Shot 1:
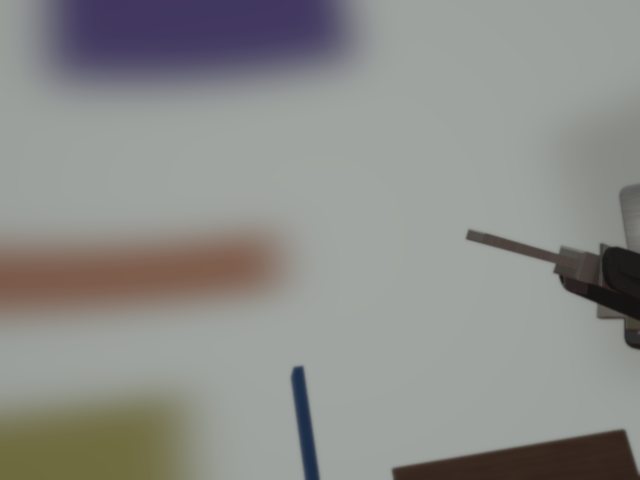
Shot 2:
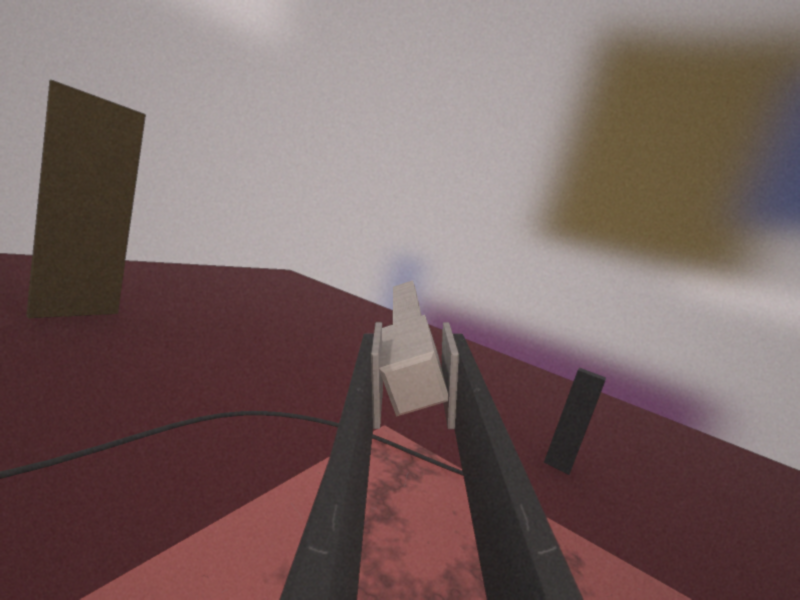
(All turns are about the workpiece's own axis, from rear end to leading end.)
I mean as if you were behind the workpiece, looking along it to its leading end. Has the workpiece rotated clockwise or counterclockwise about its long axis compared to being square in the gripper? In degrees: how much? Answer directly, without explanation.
Counterclockwise, 18°

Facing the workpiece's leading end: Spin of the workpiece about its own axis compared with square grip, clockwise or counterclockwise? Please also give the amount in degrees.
Clockwise, 18°

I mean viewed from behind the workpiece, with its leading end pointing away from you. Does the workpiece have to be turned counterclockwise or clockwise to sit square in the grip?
Clockwise

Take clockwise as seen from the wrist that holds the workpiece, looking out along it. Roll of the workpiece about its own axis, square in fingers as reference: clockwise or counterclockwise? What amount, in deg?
Counterclockwise, 18°
